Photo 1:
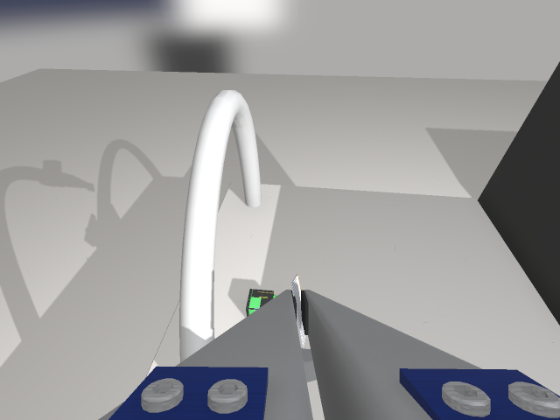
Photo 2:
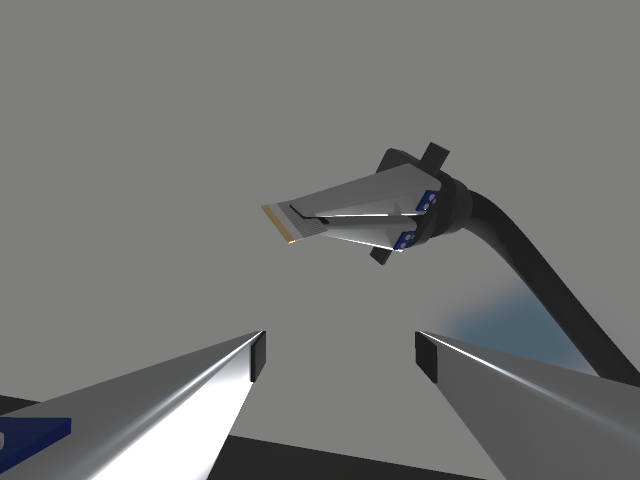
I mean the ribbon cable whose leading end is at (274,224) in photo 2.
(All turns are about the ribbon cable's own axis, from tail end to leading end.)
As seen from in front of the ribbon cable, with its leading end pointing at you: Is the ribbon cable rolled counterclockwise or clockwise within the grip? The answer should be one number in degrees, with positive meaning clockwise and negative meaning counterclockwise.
11
